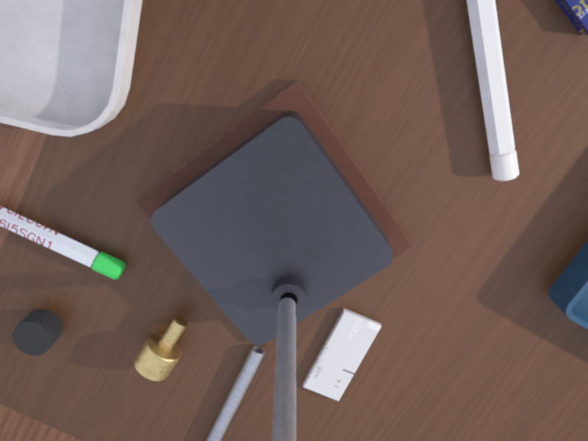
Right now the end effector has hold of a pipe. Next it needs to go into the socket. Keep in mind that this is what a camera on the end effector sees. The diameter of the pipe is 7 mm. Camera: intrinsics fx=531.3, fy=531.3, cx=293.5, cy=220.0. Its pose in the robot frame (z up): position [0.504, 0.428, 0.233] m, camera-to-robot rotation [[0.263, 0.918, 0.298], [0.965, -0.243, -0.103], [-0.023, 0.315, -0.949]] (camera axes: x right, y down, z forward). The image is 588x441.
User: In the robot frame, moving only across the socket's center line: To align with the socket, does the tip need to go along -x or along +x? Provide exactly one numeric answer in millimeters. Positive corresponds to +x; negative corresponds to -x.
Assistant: -1

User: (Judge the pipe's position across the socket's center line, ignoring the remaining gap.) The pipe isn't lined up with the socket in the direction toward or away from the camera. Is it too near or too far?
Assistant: Too far

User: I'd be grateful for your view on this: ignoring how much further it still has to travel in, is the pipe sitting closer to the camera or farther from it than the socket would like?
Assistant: farther

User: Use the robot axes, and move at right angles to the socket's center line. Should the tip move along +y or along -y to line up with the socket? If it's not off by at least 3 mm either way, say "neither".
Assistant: neither

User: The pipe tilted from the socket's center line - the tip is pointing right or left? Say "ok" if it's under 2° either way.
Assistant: ok

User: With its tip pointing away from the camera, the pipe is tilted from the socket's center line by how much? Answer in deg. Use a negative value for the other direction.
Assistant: -1.9

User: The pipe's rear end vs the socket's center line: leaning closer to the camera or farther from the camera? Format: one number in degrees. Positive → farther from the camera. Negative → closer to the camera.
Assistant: 1.9

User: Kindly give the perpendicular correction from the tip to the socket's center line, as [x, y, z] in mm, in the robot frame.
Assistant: [-0.5, 0.7, 0.0]

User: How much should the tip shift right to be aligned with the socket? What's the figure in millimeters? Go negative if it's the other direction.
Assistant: 0

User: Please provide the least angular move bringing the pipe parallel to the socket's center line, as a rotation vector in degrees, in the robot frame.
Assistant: [1, -2, 0]

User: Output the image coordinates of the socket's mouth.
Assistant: (288, 300)

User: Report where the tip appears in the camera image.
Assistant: (287, 305)

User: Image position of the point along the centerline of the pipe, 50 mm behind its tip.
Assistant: (285, 381)

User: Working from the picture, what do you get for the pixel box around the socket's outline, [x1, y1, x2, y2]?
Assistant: [279, 292, 297, 308]

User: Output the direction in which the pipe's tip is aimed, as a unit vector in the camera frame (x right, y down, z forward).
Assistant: [0.00, -0.35, 0.94]

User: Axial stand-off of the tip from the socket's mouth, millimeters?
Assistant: 3 mm
